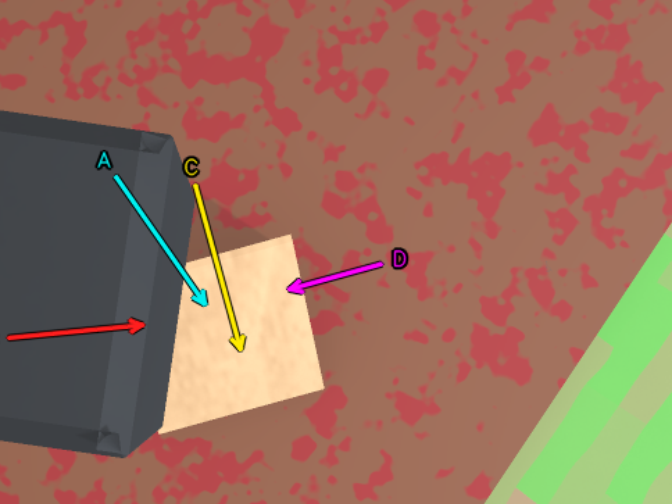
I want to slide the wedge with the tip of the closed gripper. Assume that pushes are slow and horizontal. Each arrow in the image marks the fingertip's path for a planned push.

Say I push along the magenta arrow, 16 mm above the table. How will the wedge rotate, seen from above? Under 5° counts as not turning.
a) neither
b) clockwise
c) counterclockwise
a
